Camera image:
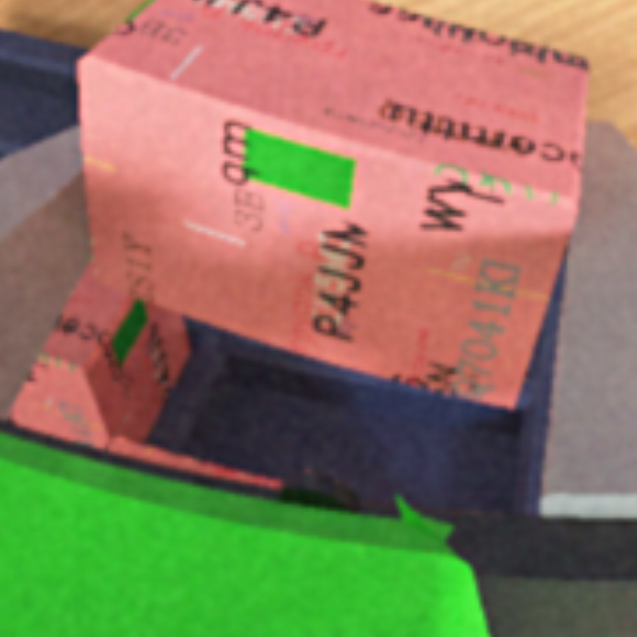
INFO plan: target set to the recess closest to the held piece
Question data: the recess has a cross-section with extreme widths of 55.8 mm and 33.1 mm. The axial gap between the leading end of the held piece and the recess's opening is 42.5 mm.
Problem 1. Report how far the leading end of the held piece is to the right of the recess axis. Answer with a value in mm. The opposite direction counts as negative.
-1
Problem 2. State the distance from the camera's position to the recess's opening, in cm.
15.6 cm
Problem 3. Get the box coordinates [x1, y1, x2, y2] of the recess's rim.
[161, 346, 525, 557]
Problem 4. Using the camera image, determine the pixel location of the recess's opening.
[349, 448]
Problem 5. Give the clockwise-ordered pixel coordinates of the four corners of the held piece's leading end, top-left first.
[194, 155], [529, 251], [506, 406], [104, 283]
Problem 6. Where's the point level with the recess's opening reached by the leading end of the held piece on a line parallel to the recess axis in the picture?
[347, 454]
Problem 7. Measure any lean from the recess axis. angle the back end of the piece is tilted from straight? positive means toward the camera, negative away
+2.7°
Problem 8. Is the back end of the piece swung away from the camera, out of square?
No
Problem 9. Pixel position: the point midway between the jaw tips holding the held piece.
[363, 125]
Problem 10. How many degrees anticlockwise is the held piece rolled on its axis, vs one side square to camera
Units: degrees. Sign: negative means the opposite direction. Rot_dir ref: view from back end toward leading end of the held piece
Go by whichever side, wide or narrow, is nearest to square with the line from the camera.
-11.7
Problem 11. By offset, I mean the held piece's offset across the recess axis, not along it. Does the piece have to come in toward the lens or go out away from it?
out
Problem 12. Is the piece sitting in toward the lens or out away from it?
in
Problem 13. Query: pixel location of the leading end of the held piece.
[328, 272]
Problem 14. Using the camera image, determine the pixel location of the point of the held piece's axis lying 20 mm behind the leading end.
[341, 157]
